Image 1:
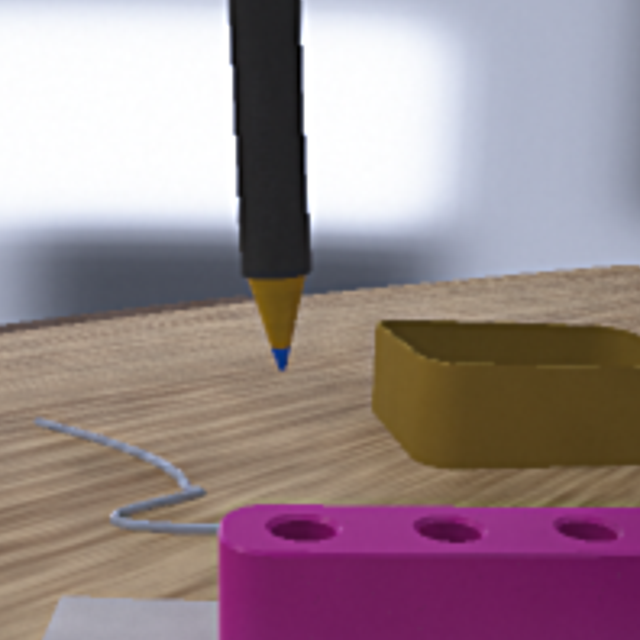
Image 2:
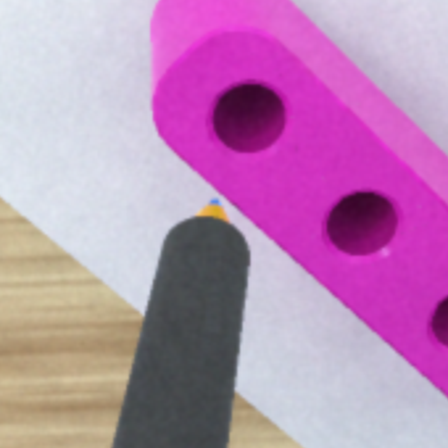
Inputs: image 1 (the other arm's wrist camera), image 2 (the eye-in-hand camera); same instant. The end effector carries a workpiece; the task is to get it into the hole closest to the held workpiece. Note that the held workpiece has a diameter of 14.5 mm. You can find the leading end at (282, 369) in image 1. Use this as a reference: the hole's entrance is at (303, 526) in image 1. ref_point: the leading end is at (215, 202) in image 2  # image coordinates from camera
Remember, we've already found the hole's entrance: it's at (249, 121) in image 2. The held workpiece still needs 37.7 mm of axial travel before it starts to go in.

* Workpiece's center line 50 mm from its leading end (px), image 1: (269, 130)
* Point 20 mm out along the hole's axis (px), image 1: (306, 442)
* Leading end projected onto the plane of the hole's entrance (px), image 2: (206, 122)
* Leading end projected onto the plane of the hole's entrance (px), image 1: (277, 536)

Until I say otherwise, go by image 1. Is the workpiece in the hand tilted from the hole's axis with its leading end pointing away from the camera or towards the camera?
Away

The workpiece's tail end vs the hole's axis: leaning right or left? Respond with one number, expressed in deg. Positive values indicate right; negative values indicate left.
-5

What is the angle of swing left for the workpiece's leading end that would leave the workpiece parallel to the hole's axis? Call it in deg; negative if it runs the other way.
5

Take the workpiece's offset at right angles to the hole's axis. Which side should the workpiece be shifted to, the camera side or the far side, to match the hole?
The far side, 6.4 mm.

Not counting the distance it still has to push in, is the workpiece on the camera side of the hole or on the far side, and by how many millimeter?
On the camera side, 6.4 mm.

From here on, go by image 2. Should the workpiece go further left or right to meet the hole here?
right
